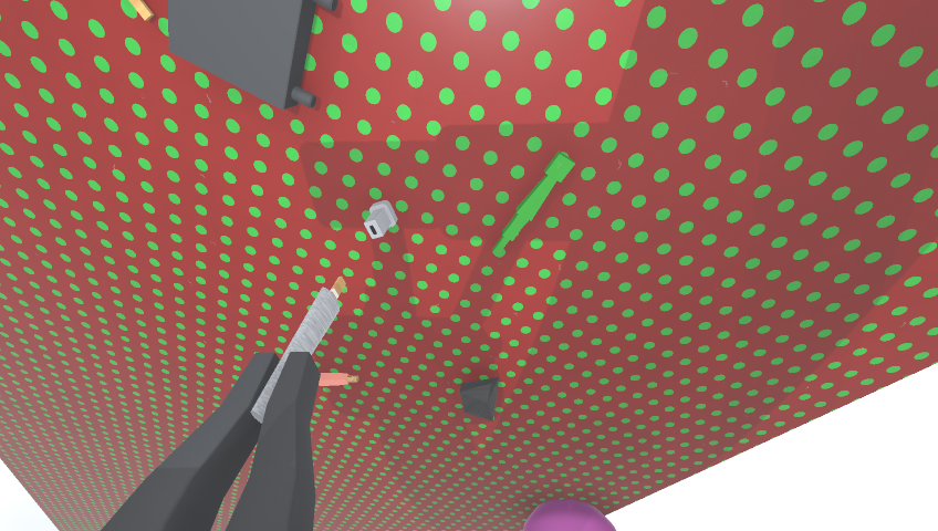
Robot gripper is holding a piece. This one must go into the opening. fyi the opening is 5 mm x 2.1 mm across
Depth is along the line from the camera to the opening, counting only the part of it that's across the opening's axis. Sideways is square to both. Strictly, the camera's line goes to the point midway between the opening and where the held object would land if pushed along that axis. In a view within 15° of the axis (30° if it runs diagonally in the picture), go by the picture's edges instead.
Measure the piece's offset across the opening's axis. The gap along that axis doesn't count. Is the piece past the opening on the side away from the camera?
Yes
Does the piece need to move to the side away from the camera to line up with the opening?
No
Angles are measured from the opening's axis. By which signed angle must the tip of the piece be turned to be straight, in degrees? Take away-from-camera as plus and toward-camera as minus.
-2°
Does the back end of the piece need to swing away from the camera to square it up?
Yes
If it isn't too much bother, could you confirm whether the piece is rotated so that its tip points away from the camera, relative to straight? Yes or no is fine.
Yes
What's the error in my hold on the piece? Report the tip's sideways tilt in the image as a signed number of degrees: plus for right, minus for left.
-2°
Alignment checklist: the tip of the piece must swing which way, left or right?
right
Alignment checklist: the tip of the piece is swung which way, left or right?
left
